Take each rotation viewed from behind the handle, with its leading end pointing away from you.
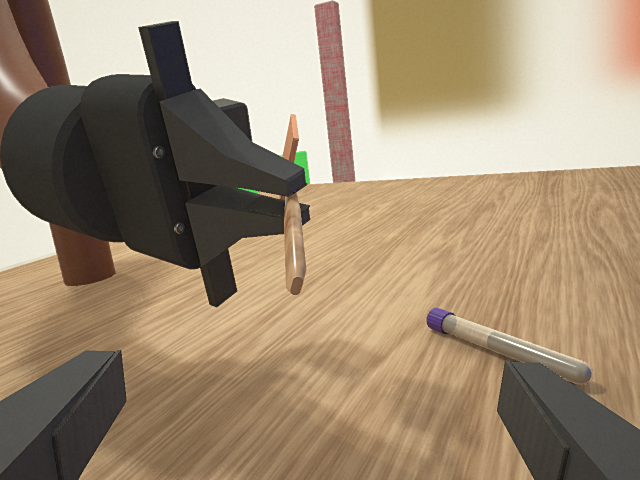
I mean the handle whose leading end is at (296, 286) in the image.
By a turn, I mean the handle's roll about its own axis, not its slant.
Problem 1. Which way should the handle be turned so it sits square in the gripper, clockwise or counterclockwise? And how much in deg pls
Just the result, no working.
clockwise, 18°
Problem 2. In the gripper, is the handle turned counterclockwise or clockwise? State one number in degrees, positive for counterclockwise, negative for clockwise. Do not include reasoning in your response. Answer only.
18
